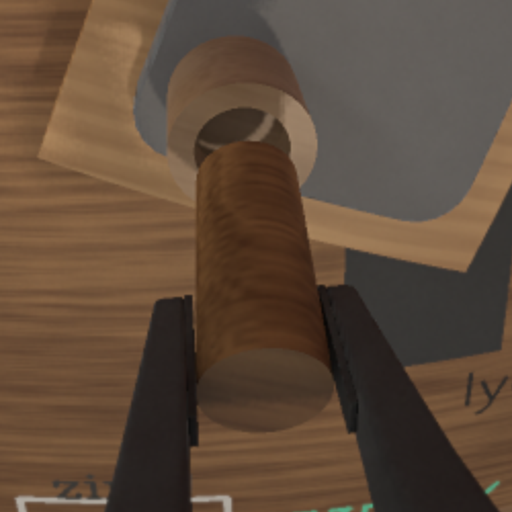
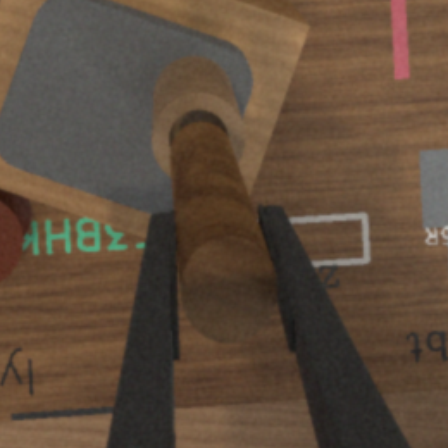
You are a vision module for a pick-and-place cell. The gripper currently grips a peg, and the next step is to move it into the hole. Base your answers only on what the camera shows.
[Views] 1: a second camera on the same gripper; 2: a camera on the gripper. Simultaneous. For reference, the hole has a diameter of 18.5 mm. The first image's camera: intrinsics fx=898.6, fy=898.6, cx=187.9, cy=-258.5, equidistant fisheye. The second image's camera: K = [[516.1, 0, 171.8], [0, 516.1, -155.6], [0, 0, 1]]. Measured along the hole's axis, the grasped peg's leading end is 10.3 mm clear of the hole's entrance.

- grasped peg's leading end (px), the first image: (246, 181)
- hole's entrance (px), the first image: (242, 150)
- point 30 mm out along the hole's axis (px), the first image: (256, 229)
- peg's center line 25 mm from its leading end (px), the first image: (254, 269)
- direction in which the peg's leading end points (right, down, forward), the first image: [0.01, -0.12, 0.99]
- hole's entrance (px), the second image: (198, 139)
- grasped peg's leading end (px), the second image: (201, 155)
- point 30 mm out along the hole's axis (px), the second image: (207, 208)
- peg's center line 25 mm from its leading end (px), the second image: (211, 205)
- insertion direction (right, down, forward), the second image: [-0.02, 0.00, 1.00]
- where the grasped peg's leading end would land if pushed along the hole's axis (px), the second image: (198, 135)
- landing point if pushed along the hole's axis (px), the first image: (242, 157)
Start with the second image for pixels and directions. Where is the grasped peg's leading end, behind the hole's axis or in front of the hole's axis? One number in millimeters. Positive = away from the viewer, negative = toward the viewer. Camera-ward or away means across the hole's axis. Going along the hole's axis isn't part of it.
-1
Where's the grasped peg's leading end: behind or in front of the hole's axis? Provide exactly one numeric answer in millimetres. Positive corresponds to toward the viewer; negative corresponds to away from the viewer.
1
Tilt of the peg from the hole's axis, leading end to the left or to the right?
left
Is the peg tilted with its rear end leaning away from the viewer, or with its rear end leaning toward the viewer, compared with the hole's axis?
toward
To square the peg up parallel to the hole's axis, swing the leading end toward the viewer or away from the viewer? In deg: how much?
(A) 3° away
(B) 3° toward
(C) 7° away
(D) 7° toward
D
